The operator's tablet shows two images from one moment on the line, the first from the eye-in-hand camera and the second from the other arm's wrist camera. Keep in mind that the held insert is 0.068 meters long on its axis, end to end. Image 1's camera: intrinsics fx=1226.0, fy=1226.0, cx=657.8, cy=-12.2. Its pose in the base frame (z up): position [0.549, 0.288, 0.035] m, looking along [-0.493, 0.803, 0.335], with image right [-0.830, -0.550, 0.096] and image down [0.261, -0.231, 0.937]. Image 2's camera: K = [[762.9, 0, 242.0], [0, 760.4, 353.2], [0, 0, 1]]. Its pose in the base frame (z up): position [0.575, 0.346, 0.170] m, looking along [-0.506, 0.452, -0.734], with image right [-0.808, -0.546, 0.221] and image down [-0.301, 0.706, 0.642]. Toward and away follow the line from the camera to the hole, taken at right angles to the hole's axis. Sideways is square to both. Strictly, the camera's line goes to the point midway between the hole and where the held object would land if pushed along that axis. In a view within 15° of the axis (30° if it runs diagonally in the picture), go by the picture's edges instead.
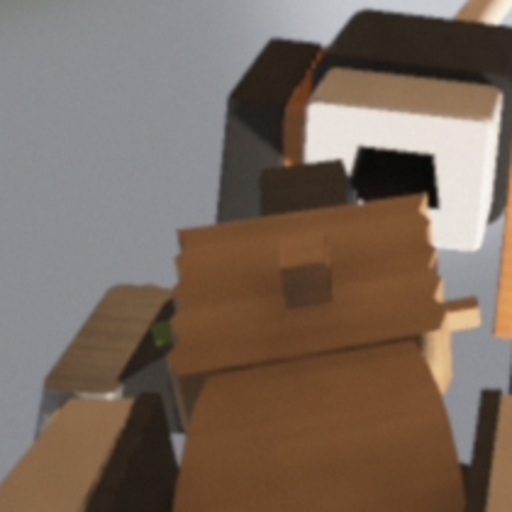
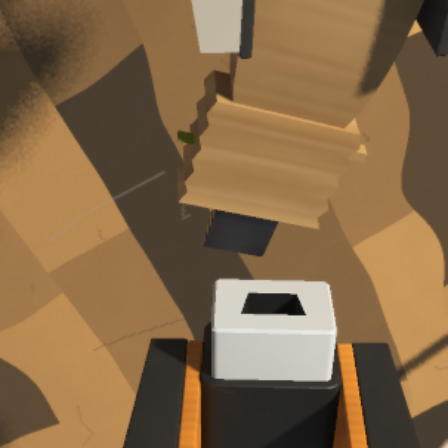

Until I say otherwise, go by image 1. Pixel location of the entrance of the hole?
(394, 177)
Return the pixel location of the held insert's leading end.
(305, 186)
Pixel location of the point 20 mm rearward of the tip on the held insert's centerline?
(315, 362)
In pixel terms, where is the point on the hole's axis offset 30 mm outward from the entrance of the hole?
(313, 359)
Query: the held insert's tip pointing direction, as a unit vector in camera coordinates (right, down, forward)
[-0.27, -0.49, 0.83]
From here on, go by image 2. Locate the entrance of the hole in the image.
(272, 303)
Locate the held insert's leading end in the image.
(231, 239)
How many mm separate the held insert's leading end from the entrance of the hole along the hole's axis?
9 mm
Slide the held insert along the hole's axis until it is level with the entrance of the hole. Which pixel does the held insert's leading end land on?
(230, 293)
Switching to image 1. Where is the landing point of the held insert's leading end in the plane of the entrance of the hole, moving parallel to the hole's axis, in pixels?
(329, 145)
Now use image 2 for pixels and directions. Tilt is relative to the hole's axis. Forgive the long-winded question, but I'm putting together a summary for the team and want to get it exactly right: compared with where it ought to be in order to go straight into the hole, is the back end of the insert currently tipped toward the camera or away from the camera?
Toward
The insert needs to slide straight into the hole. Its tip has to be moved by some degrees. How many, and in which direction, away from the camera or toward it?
13 degrees, toward the camera.
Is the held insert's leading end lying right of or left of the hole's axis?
Left
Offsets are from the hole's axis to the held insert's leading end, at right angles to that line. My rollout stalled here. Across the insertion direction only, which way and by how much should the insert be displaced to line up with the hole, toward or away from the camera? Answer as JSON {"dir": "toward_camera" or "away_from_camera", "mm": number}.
{"dir": "toward_camera", "mm": 2}
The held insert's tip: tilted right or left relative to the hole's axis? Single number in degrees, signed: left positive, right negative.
17
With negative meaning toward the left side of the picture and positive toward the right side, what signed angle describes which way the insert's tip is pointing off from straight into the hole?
-17°
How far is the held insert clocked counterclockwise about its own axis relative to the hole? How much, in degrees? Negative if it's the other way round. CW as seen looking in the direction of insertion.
7
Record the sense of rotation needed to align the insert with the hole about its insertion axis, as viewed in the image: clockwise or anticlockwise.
clockwise
